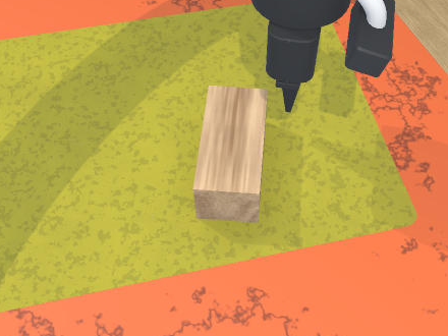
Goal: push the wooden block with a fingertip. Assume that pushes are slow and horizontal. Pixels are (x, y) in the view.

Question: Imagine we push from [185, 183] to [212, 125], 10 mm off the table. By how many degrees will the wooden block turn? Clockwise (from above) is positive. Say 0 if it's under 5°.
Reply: 9
